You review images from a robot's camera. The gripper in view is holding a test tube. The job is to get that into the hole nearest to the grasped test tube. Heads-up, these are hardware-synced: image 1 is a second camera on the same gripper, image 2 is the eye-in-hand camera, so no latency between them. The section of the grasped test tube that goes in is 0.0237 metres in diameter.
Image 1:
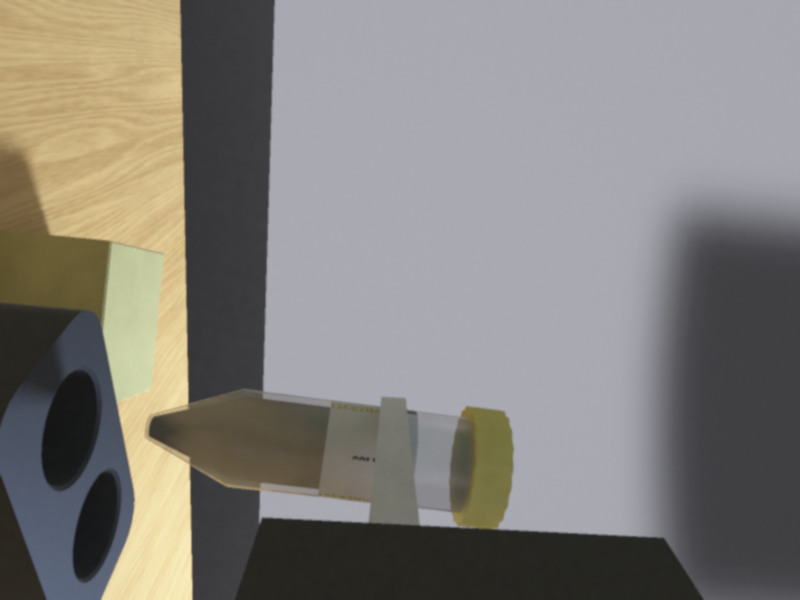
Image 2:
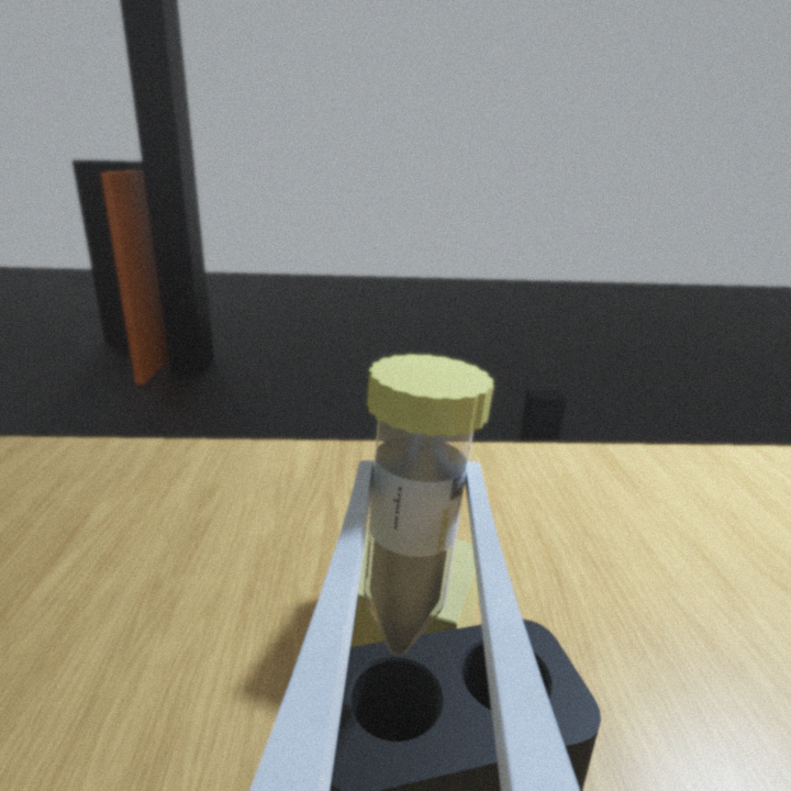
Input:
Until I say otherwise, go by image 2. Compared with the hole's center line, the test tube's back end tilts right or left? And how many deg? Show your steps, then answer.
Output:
Tip at (397, 648)
50 mm back along its center line: (415, 506)
If it were straight, that would be at (404, 508)
The difference has a component of 10.9 px right
At about 3.78 px/mm, that's 10.9 / 3.78 = 2.9 mm
Its back end leans asin(2.9 / 50) = 3° that way, so its tip points left
Answer: 3° right

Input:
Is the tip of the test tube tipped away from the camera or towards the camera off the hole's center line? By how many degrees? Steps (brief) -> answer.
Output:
Tip at (397, 648)
50 mm back along its center line: (415, 506)
If it were straight, that would be at (404, 508)
The difference has a component of 2.3 px away from the camera
At about 2.2 px/mm, that's 2.3 / 2.2 = 1.0 mm
Its back end leans asin(1.0 / 50) = 1° that way, so its tip points towards the camera
Answer: 1° towards

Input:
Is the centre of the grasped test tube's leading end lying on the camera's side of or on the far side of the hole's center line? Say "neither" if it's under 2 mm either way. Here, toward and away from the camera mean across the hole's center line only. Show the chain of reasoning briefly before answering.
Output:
Image 2: tip at (397, 648), hole at (395, 696)
Image 1: tip at (148, 426), hole at (74, 427)
Let g be the gap along the axis, d the offset away from image 2's camera, and s the offset to the right in image 2
s ≈ 0.0 mm
In image 2 it looks 12.6 mm out along the axis: 0.62 g + 0.79 d = 12.6
In image 1 it looks 16.0 mm out along the axis: 0.92 g + 0.34 d + 0.21 s = 16.0
Solving: g = 16.2 mm, d = 3.2 mm
Answer: far side

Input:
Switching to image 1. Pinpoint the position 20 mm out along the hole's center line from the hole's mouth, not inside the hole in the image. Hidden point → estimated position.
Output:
(159, 434)

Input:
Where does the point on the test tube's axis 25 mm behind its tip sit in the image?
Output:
(251, 438)

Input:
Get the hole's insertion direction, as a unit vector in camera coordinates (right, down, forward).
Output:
[-0.99, -0.09, -0.05]

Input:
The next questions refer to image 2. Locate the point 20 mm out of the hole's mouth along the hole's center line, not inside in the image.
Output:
(397, 647)

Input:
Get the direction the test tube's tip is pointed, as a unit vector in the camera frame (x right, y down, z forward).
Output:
[-0.09, 0.92, 0.37]

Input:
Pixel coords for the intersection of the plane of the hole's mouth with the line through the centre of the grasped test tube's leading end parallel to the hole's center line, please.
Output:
(396, 686)

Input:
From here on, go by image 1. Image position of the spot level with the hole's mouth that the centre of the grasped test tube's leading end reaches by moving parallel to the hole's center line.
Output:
(81, 420)
